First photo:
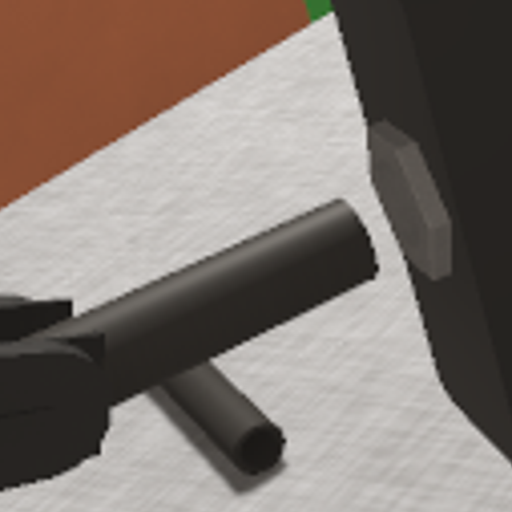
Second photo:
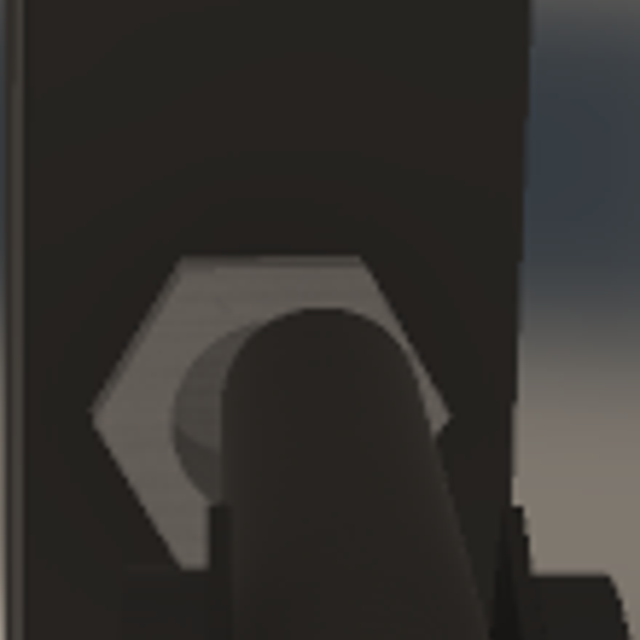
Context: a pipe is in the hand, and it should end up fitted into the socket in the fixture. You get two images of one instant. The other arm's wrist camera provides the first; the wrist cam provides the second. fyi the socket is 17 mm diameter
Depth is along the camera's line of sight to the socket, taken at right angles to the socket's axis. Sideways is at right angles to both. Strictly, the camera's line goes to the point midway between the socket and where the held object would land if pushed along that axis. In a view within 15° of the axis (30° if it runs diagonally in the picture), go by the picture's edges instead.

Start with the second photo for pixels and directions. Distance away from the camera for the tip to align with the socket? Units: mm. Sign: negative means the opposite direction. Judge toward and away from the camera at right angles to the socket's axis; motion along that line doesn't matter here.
+3

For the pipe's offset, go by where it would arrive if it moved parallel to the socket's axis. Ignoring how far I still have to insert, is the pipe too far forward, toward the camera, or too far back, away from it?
It's too far forward.

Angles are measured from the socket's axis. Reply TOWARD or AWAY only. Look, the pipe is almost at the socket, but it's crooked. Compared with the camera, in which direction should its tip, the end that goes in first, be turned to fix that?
TOWARD

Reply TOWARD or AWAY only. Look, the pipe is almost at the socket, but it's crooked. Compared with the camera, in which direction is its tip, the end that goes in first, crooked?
AWAY

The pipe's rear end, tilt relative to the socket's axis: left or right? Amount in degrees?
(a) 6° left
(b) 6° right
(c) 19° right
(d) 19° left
a

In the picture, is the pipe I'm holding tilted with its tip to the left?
No

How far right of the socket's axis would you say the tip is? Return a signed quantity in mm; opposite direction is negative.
+4

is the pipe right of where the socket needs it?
yes
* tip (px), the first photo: (355, 238)
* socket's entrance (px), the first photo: (398, 204)
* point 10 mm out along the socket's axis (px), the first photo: (345, 226)
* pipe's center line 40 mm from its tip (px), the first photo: (132, 343)
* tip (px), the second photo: (321, 403)
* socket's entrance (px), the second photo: (274, 420)
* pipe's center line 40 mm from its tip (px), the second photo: (349, 601)
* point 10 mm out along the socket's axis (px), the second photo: (291, 461)
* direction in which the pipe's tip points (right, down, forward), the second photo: [-0.02, -0.19, 0.98]
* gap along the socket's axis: 8 mm
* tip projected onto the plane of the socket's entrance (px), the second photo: (304, 371)
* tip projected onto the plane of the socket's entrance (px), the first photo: (399, 220)

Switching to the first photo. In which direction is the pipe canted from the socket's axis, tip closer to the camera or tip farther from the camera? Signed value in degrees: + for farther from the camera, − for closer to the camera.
+6

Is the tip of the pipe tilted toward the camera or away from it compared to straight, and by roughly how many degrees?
Away from the camera, 6°

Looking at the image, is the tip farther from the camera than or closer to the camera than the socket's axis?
farther

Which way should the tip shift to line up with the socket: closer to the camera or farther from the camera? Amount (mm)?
closer, 4 mm
